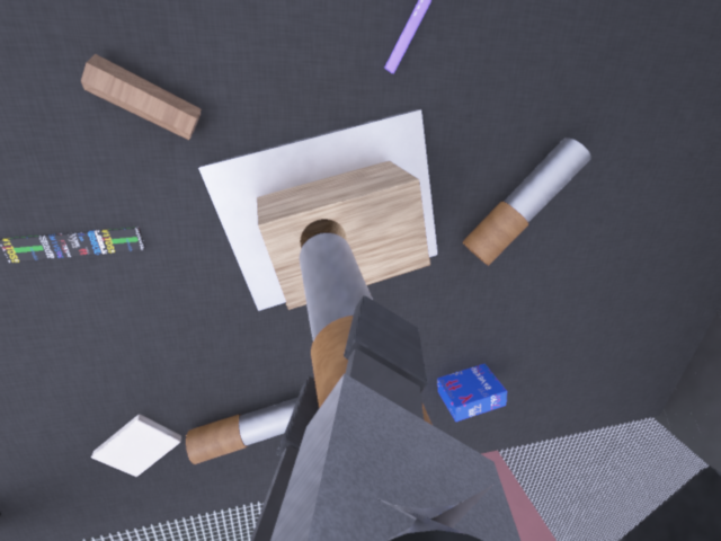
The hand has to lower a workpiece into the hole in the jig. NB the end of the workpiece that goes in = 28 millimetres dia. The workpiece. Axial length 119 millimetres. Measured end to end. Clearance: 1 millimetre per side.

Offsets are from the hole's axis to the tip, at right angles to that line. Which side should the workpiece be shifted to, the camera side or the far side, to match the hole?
The far side, 10 mm.
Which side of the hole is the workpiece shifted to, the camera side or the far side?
The camera side, 10 mm.
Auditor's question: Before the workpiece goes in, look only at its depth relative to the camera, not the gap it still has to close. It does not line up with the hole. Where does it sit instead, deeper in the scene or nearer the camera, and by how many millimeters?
Nearer the camera, 10 mm
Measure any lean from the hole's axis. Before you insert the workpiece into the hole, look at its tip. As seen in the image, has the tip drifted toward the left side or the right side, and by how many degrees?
The right side, 3 degrees
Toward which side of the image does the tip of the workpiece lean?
Right
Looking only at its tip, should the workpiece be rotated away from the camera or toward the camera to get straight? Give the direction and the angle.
Away from the camera, 3°
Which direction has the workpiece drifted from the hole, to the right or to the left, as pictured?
It has drifted to the left.
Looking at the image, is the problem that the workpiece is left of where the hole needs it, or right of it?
It's left of it.
